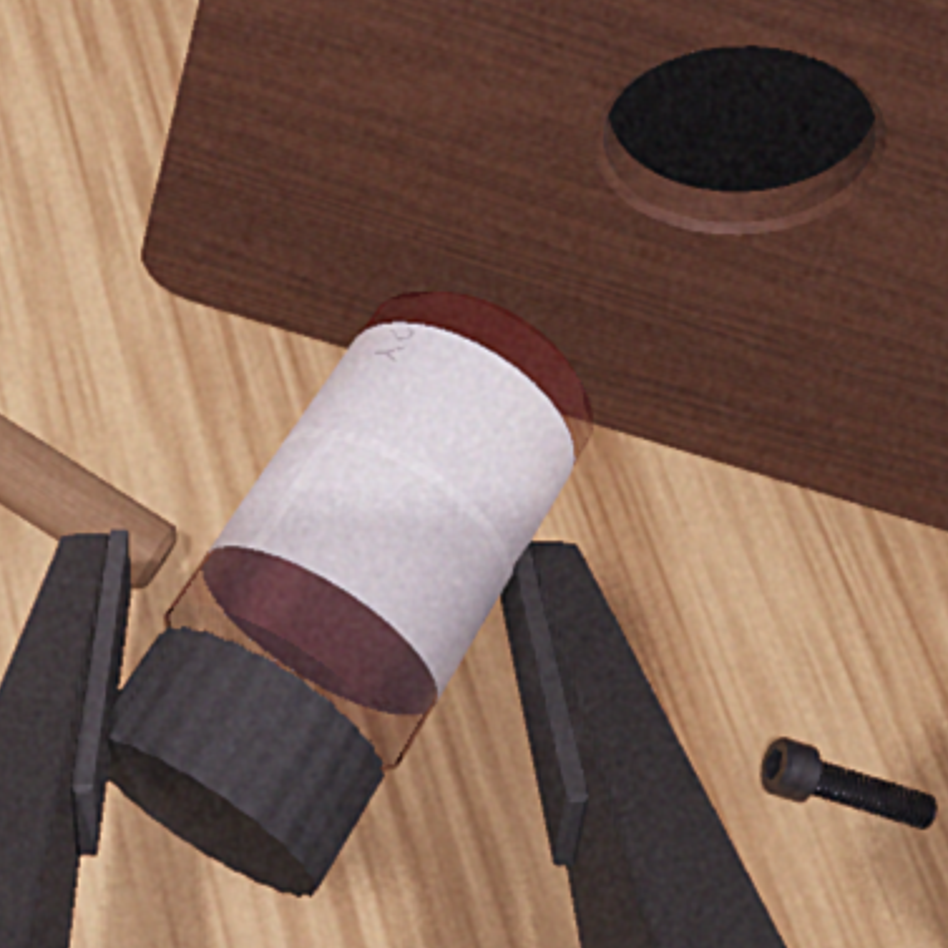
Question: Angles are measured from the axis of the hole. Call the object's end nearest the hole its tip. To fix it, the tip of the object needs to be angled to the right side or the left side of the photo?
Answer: It needs to be angled to the left side.
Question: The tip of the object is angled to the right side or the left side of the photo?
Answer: It is angled to the right side.
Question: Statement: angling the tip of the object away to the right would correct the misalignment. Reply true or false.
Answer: false
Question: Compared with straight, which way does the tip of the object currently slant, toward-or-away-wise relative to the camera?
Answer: Away from the camera
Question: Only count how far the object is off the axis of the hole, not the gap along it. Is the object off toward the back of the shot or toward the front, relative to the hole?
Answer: Toward the back
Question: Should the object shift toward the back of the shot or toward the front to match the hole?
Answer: Toward the front
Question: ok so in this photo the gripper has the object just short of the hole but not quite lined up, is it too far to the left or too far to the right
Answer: too far to the left
